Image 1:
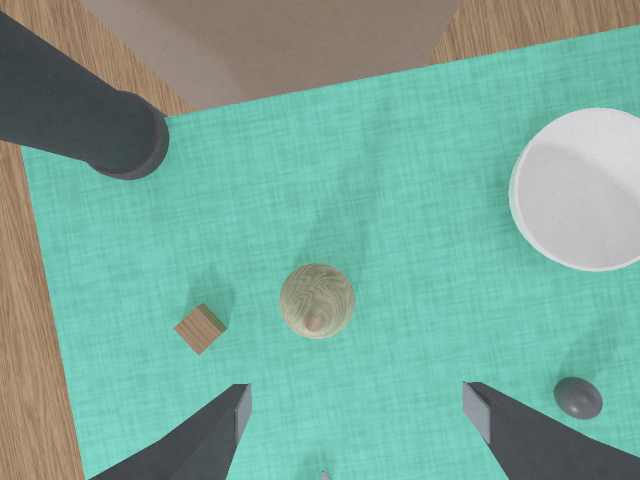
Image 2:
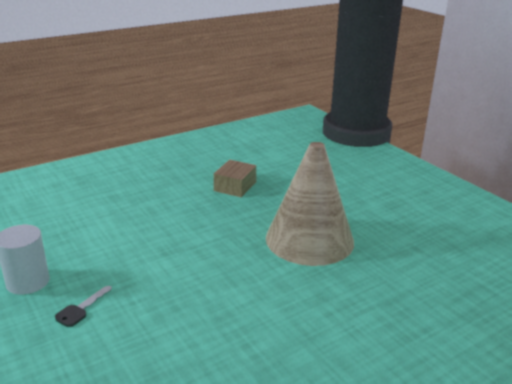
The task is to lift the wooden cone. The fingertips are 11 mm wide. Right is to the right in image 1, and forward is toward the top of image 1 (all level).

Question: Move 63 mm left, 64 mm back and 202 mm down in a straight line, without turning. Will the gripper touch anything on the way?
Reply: No
